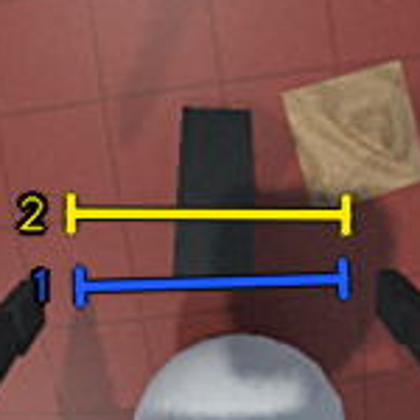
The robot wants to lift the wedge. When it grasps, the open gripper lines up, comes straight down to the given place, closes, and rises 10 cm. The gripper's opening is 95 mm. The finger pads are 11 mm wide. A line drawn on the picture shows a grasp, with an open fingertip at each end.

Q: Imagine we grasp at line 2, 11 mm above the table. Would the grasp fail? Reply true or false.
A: false
